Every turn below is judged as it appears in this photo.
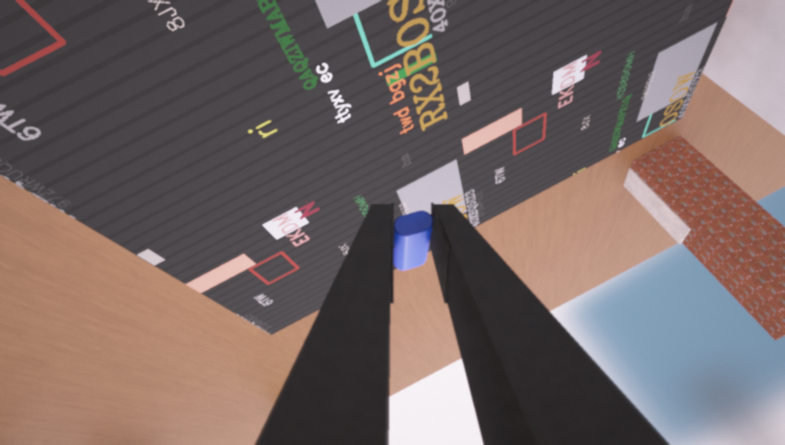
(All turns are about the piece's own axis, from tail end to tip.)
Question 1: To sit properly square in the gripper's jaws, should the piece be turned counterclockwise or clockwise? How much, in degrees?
Clockwise, 18°

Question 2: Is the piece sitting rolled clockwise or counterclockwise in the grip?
Counterclockwise
